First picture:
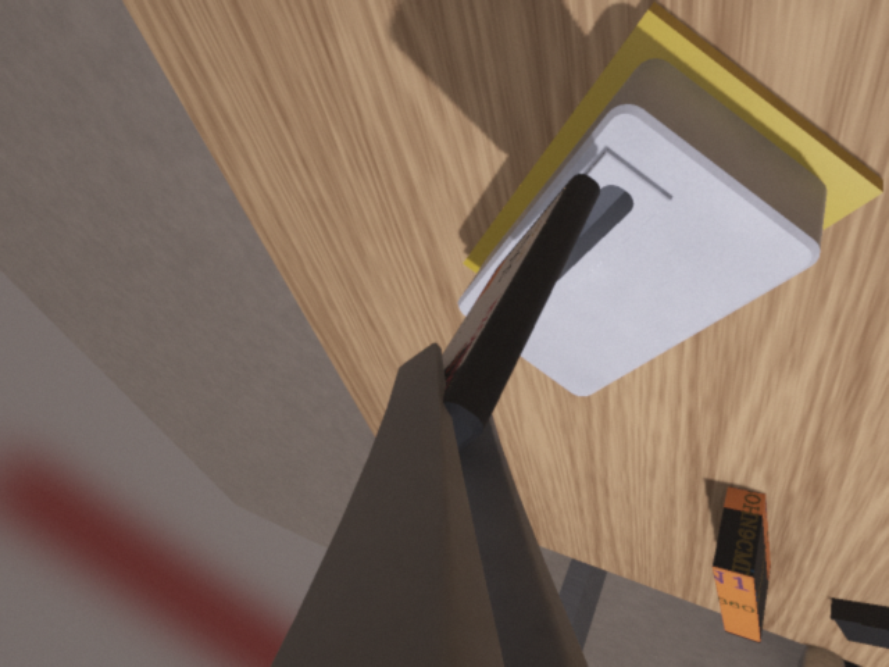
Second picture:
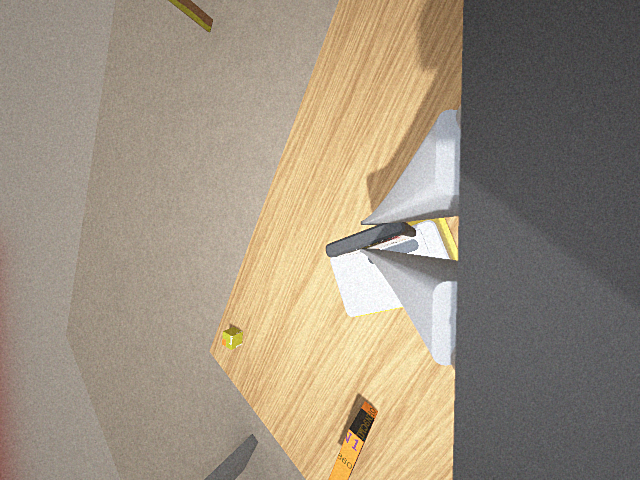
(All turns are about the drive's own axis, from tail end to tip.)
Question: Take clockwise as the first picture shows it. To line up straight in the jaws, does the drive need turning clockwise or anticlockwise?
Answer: clockwise
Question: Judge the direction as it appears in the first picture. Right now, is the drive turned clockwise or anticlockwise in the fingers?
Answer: anticlockwise
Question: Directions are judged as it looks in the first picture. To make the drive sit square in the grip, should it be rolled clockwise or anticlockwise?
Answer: clockwise
